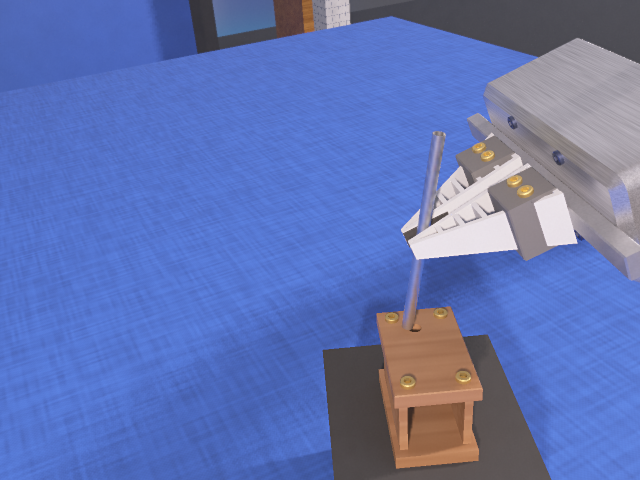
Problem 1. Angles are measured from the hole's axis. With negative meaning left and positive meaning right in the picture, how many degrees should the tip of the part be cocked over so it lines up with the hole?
8°
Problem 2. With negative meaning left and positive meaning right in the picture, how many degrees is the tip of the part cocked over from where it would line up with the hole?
-8°
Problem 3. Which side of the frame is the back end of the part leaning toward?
Right
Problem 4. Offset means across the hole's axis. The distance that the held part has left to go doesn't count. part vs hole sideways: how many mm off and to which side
2.9 mm, left
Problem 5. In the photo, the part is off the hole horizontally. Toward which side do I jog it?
The right side
